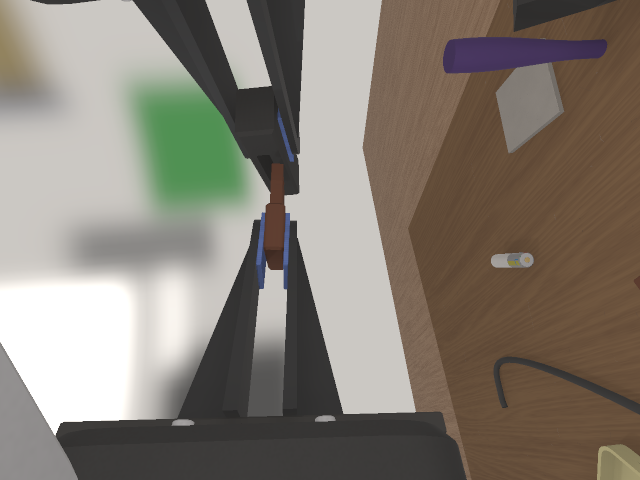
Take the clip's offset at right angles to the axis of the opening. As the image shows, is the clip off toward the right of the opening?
Yes

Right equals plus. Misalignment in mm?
3 mm

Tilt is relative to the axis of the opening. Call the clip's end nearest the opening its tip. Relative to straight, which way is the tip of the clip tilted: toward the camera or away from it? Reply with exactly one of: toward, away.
away

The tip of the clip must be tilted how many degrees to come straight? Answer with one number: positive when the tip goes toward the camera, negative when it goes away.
+2°

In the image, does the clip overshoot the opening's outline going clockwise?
Yes.

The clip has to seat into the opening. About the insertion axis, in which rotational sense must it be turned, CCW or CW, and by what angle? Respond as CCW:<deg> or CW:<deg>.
CCW:11

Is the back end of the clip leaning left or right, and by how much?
Left, 2°
